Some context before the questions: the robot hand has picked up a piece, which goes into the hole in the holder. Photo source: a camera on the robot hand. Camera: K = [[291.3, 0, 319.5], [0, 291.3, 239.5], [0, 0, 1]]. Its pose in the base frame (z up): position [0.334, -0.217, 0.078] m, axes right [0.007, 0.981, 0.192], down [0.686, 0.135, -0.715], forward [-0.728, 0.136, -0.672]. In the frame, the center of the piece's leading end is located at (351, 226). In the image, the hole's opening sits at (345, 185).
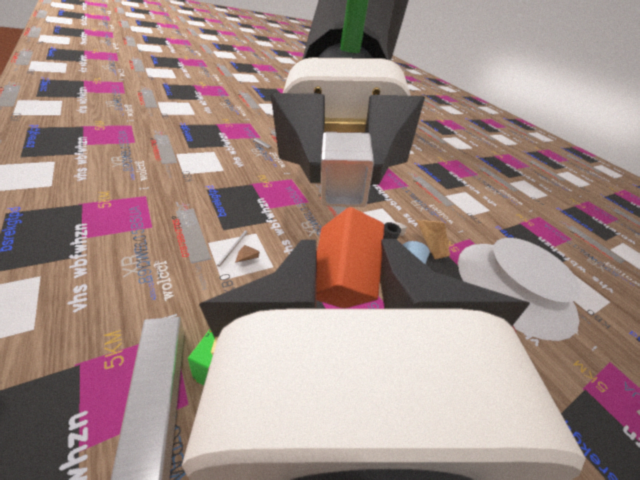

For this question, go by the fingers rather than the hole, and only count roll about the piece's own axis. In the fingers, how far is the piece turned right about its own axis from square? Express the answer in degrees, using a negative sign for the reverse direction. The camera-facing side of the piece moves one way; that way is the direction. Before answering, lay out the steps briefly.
Across its leading end, its midline runs from (333, 218) to (368, 233)
Square in the fingers, that would run from (330, 223) to (372, 229)
So it's rolled about 29° right
Final answer: 29
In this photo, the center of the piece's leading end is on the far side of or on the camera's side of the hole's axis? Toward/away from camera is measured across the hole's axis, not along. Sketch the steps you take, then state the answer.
Leading end at (351, 226), hole at (345, 185)
Gap along the axis ≈ 27.5 mm
Pushed straight in, it lands at (349, 186)
Its miss has a component of 1.7 px away from the camera
Scale that way ≈ 1.49 px/mm
Offset = 1.7 / 1.49 = 1.1 mm
Final answer: far side
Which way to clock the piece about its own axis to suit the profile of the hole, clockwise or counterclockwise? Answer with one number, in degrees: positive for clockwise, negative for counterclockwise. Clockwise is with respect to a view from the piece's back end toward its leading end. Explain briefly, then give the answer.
Across its leading end, its midline runs from (333, 218) to (368, 233)
Matched to the hole, that would run from (330, 223) to (372, 228)
So it's rolled about 30° clockwise
Final answer: -30
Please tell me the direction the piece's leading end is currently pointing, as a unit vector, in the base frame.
[-0.93, 0.11, 0.34]
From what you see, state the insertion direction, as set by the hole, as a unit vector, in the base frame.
[-0.99, 0.02, 0.14]
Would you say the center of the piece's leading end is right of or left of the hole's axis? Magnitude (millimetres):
2.3 mm right
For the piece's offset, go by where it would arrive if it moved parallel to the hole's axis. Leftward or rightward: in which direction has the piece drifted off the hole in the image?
Rightward
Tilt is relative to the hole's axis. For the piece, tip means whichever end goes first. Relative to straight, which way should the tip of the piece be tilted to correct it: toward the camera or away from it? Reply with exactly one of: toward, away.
away
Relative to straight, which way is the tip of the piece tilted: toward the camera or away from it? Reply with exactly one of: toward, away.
toward
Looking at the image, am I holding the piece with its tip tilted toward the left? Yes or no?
No
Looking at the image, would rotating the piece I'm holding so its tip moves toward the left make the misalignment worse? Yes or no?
No
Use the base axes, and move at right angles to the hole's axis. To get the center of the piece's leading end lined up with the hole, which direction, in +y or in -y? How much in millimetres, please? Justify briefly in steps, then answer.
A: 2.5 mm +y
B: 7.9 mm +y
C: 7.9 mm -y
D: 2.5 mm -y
Move right ≈ -2.3 mm, along [0.06, 0.96, 0.28]
Move away from the camera ≈ -1.1 mm, along [-0.12, 0.28, -0.95]
y: -2.3 × 0.96 + -1.1 × 0.28 = -2.5 mm
Final answer: D
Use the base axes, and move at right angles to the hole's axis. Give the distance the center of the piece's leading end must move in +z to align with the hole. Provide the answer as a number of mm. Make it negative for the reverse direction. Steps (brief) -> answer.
Move right ≈ -2.3 mm, along [0.06, 0.96, 0.28]
Move away from the camera ≈ -1.1 mm, along [-0.12, 0.28, -0.95]
z: -2.3 × 0.28 + -1.1 × -0.95 = 0.4 mm
Final answer: 0.4
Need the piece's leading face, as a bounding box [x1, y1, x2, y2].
[319, 205, 386, 242]
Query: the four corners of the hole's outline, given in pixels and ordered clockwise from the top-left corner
(326, 163), (368, 164), (362, 204), (325, 203)
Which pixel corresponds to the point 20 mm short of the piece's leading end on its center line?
(345, 265)
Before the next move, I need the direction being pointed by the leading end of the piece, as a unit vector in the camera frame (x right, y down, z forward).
[0.16, -0.87, 0.46]
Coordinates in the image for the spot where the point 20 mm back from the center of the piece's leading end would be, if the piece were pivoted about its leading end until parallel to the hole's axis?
(352, 261)
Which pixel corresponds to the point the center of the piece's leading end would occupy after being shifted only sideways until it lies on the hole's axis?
(346, 224)
